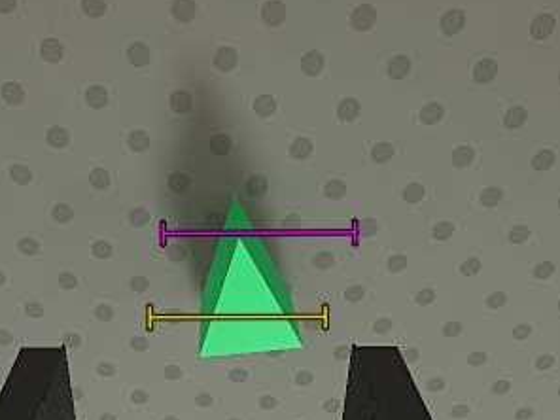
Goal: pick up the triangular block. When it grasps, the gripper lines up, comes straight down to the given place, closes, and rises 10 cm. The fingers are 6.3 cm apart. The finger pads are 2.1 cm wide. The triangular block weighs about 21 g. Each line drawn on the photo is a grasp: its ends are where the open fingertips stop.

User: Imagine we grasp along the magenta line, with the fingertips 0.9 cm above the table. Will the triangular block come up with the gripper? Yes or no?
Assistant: Yes
